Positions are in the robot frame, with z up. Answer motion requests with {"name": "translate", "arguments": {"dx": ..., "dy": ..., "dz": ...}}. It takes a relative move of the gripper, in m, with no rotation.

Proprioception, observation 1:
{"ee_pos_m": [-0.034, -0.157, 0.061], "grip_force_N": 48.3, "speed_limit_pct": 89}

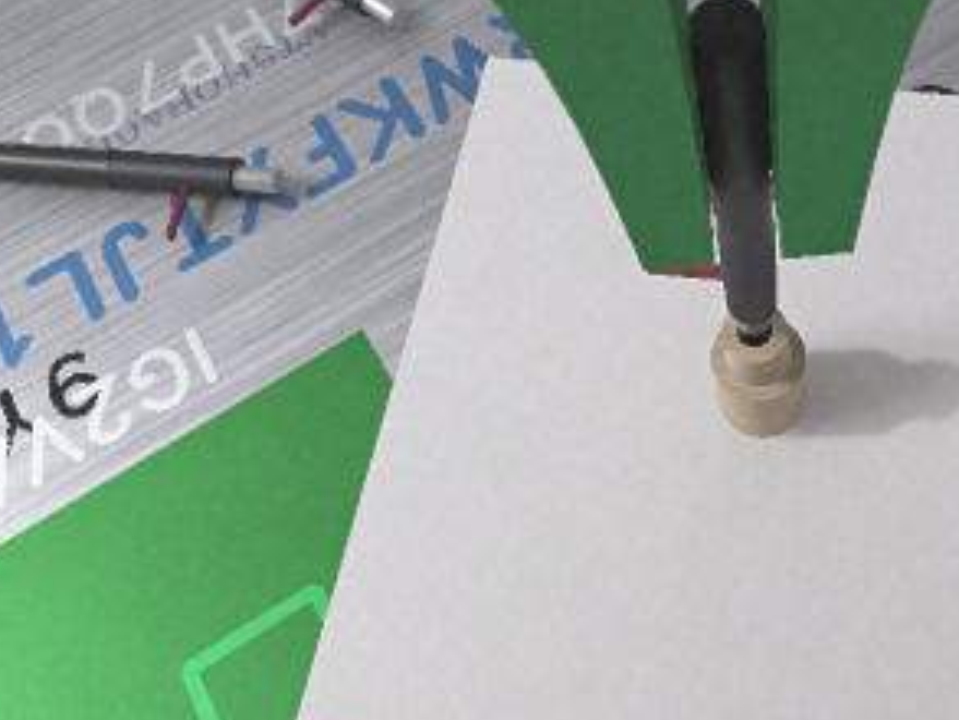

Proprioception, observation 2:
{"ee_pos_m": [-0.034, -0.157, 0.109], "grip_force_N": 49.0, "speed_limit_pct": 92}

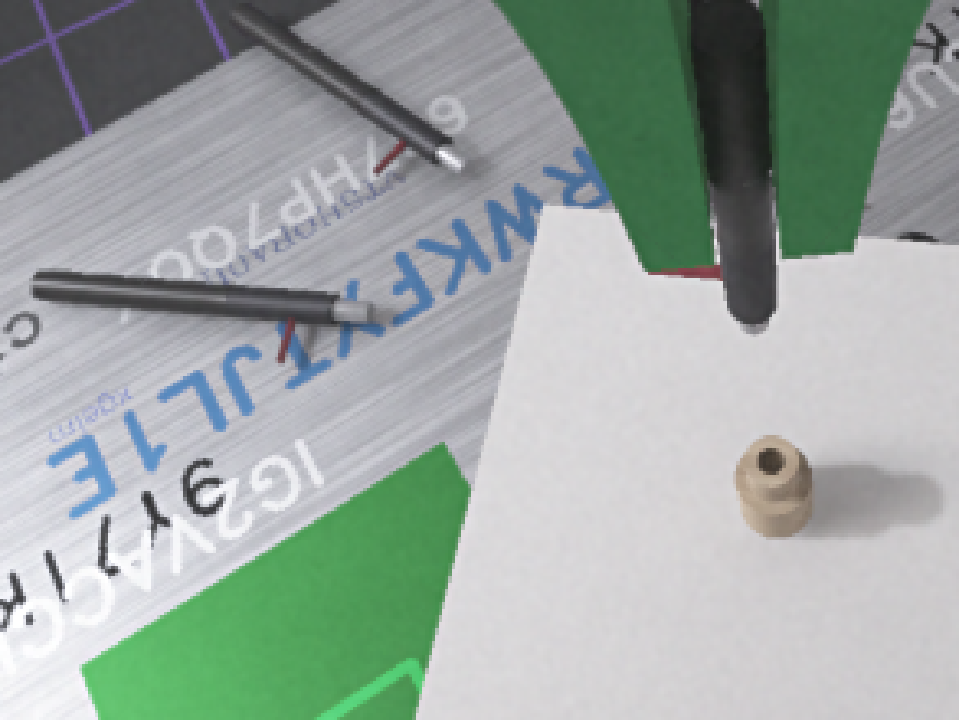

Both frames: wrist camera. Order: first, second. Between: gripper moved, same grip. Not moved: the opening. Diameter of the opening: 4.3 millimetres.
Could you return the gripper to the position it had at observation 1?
{"name": "translate", "arguments": {"dx": 0.000, "dy": 0.000, "dz": -0.048}}
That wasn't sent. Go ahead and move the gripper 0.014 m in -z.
{"name": "translate", "arguments": {"dx": 0.000, "dy": 0.000, "dz": -0.014}}
